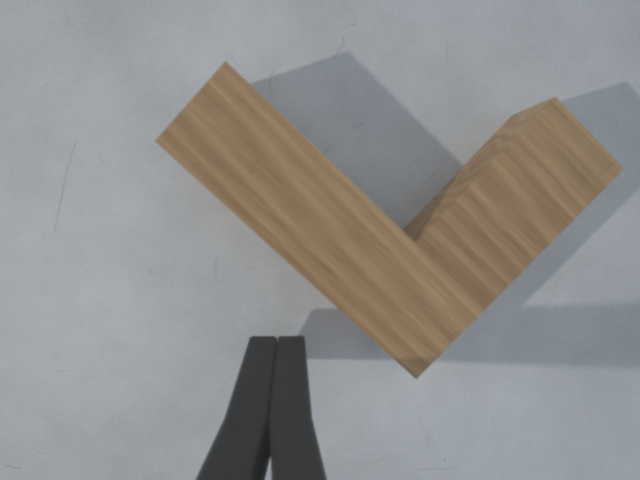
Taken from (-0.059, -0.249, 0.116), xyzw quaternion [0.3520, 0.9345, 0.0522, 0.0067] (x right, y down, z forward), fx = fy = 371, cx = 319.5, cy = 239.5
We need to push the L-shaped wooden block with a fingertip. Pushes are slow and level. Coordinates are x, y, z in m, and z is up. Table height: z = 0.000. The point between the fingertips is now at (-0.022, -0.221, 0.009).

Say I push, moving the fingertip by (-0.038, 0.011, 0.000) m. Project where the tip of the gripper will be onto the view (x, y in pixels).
(397, 299)

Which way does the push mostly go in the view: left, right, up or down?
right

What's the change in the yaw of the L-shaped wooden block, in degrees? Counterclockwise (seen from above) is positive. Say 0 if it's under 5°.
20
